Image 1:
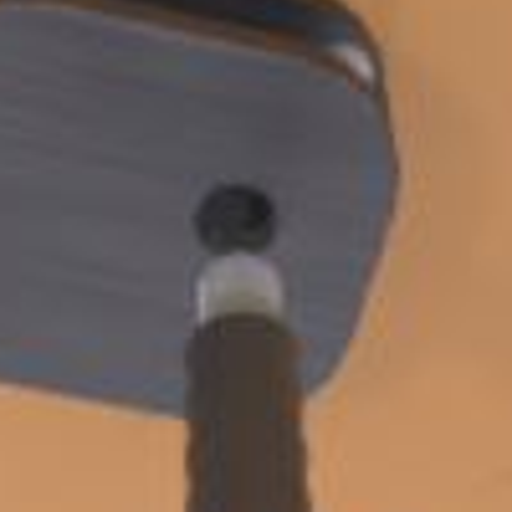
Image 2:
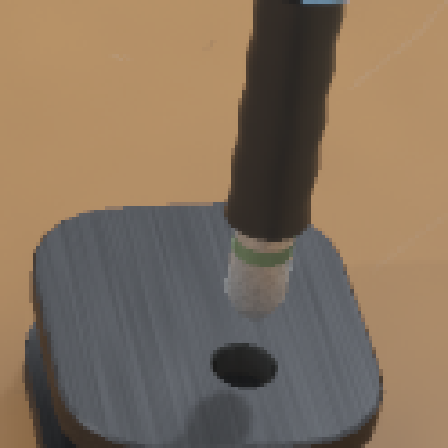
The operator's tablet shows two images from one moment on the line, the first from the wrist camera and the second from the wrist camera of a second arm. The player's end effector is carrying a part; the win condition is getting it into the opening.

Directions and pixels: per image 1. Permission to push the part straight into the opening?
Yes. It's lined up and straight, so slide it straight in.
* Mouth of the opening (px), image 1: (236, 223)
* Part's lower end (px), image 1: (239, 274)
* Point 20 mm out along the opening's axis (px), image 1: (240, 357)
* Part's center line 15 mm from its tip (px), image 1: (243, 381)
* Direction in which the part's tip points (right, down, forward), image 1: [-0.01, -0.67, 0.74]
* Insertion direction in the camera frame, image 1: [-0.01, -0.67, 0.74]
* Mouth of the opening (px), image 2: (243, 365)
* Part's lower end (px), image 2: (253, 307)
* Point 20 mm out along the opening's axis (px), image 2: (266, 217)
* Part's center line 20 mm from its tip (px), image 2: (276, 153)
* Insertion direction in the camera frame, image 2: [-0.03, 0.74, 0.67]
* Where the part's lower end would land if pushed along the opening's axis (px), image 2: (244, 365)
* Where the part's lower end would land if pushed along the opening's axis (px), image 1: (237, 222)
